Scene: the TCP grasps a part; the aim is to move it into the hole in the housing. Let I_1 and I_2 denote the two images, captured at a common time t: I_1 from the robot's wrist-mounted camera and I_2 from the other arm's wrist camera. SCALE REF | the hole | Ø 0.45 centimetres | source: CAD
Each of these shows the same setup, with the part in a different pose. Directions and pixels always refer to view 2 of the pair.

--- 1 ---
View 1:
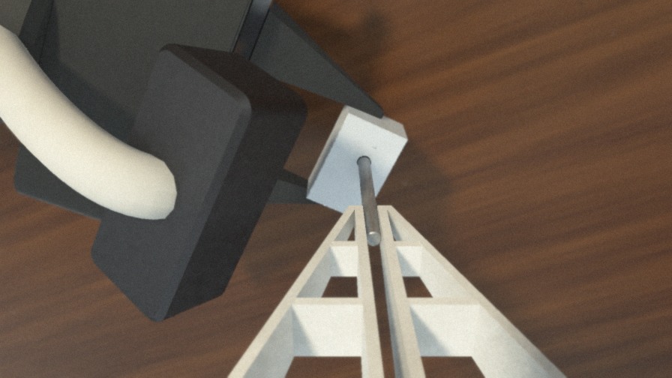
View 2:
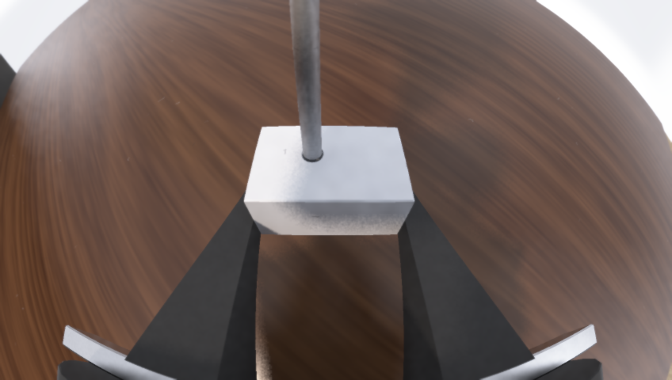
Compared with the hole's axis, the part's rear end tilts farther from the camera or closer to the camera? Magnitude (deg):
0°
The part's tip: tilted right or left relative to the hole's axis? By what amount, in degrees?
0°

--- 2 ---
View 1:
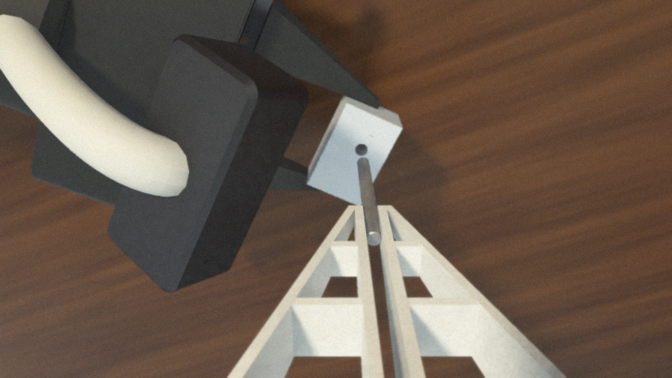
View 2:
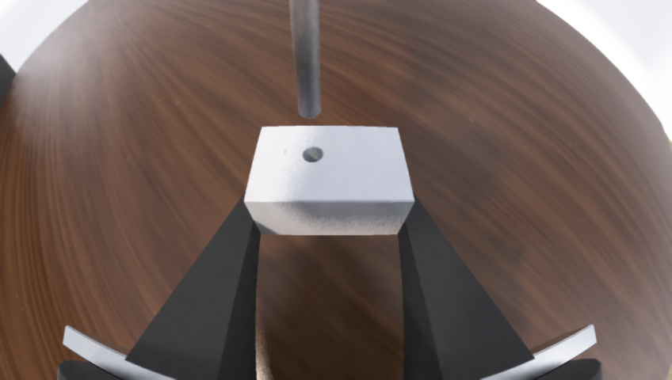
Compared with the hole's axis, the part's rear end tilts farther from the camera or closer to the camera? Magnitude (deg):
0°
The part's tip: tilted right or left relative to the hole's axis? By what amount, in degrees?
0°

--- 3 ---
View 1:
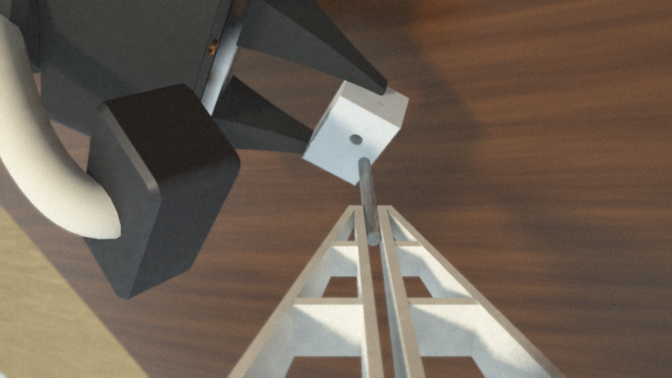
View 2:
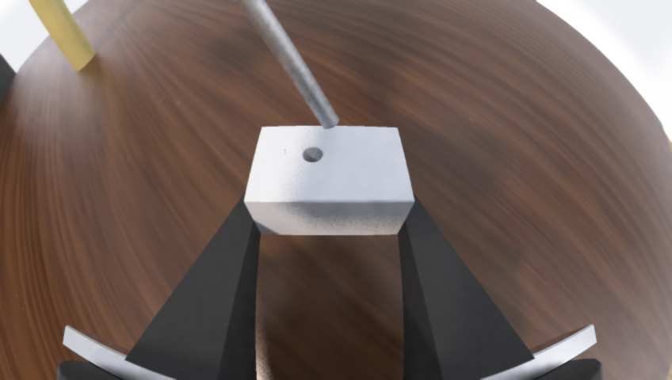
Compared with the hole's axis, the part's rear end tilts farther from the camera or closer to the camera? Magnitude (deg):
5° farther
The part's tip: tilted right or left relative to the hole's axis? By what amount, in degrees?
27° right

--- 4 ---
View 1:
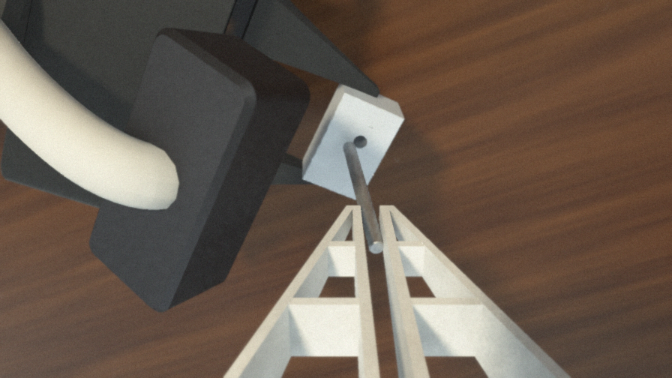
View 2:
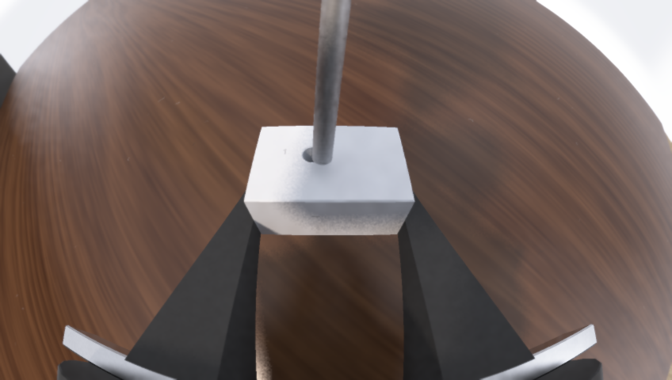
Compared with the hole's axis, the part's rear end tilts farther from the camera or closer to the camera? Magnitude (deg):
7° farther
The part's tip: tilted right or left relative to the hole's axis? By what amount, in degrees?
5° left

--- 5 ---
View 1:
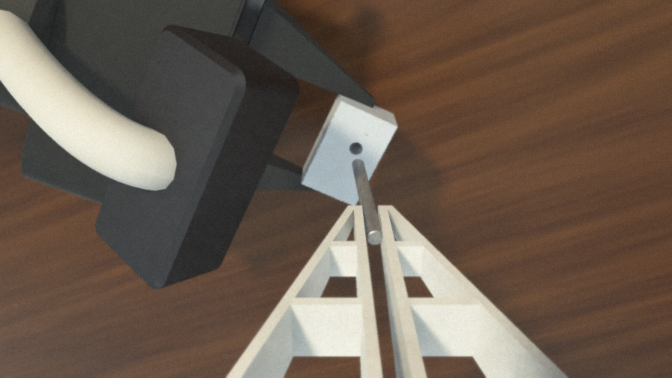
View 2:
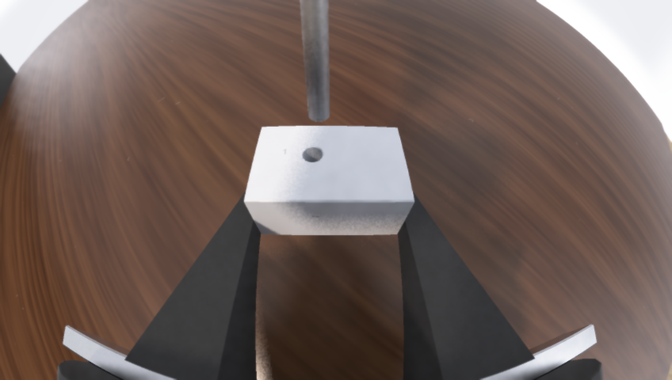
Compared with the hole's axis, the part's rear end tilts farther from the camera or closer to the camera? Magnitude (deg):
3° farther
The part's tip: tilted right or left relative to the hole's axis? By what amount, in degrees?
1° right
